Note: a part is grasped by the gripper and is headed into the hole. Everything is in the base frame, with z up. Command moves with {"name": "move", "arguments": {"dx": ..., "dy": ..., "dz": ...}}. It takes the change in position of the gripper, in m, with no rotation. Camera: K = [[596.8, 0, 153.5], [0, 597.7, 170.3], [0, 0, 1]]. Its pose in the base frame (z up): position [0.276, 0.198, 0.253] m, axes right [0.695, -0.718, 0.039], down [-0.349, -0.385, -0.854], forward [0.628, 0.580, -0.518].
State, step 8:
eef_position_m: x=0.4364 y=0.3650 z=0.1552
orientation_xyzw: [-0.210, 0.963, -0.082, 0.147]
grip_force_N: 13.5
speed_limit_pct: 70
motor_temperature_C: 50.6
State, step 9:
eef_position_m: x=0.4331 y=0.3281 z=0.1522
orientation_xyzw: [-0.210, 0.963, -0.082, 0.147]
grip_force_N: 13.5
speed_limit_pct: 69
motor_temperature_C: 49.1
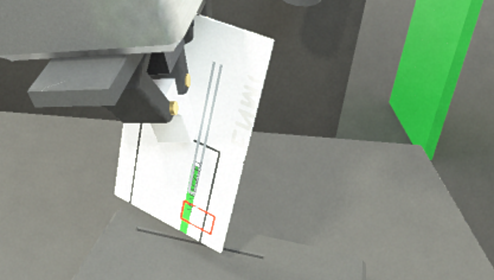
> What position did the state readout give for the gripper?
x=0.4331 y=0.3281 z=0.1522
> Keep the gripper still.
{"name": "move", "arguments": {"dx": 0.0000, "dy": 0.0000, "dz": 0.0000}}
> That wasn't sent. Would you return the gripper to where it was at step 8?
{"name": "move", "arguments": {"dx": 0.0033, "dy": 0.0369, "dz": 0.0030}}
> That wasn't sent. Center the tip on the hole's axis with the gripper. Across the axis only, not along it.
{"name": "move", "arguments": {"dx": 0.0117, "dy": -0.0091, "dz": 0.0000}}
